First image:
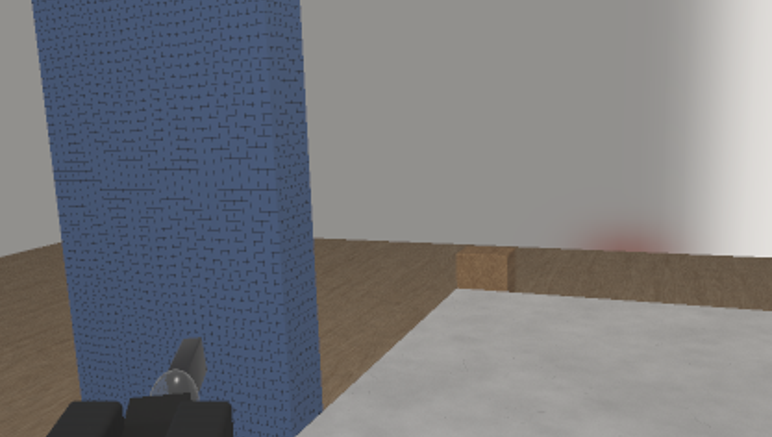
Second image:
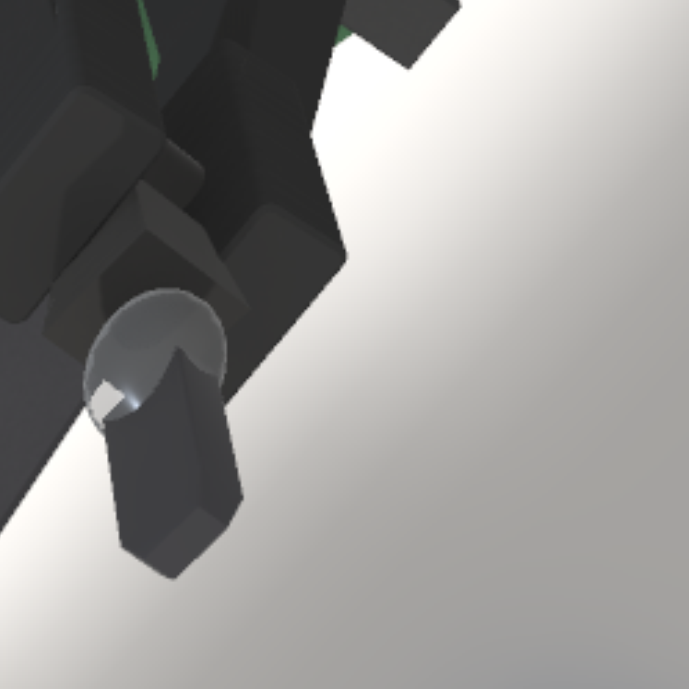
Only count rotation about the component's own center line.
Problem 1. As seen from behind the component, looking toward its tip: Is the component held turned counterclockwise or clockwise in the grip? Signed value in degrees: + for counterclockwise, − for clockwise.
+6
